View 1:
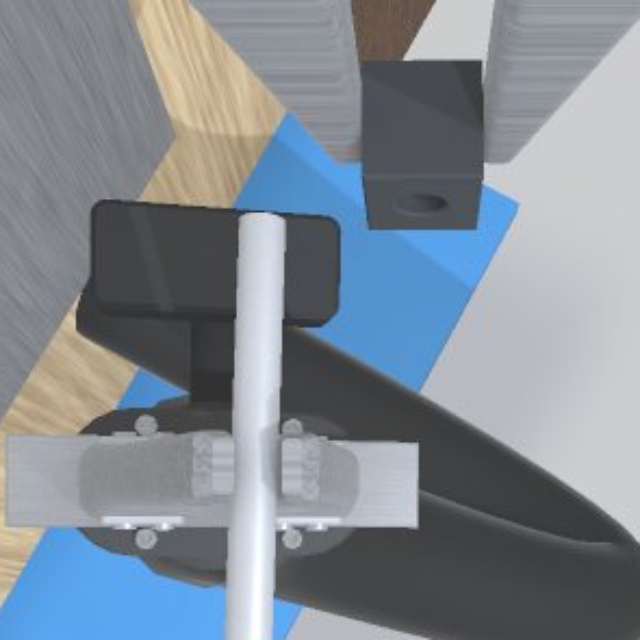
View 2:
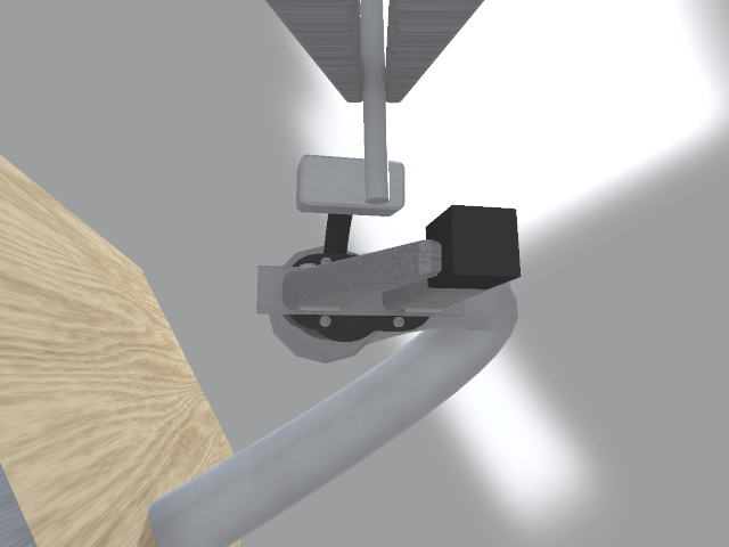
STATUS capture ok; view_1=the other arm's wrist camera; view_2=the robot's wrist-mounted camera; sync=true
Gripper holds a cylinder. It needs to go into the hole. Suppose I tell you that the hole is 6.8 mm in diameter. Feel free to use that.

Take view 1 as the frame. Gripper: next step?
Move the cylinder 21.1 mm to the right and 5.4 mm further from the camera. Then guide it straight in.
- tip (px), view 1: [262, 221]
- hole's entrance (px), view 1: [421, 206]
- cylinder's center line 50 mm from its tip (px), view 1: [249, 607]
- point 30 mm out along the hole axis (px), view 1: [421, 420]
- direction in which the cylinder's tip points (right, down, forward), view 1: [0.02, -1.00, 0.09]
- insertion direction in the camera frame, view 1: [0.00, -0.99, 0.12]
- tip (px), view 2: [377, 201]
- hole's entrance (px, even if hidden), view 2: [467, 217]
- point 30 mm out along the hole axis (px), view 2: [462, 102]
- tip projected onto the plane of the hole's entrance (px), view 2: [378, 220]
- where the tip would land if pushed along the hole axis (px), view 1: [263, 183]
